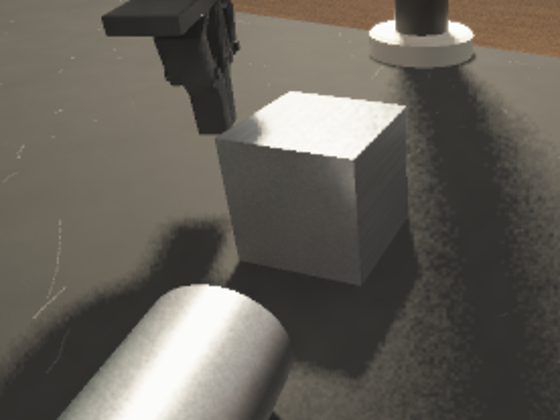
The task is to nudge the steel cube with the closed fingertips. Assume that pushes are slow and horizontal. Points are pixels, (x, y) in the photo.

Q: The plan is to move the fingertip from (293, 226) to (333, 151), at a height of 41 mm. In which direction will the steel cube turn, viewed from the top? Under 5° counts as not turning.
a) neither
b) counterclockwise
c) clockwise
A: b
